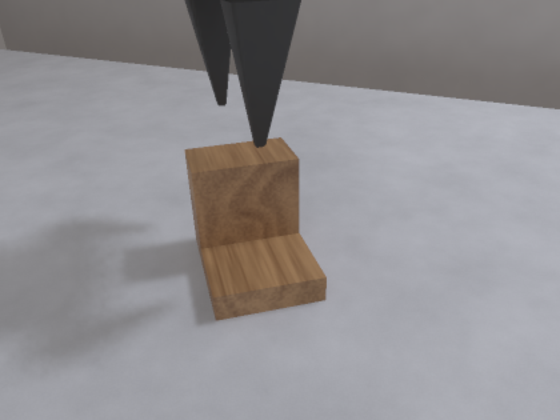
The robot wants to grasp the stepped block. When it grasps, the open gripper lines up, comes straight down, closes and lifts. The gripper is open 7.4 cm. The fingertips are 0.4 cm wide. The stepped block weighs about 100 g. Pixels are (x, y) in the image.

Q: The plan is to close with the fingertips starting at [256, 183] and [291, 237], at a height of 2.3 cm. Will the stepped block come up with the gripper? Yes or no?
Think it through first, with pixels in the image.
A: Way in: clear.
The fingers overlap it by 3.8 cm from their tips.
Width at the pads: 3.5 cm
Once gripped, the pads press on it head-on.
Weight: about 100 g
Center of mass: [247, 218], 2.1 cm horizontally from the middle of where it's gripped
The pads can hold that.
Answer: Yes
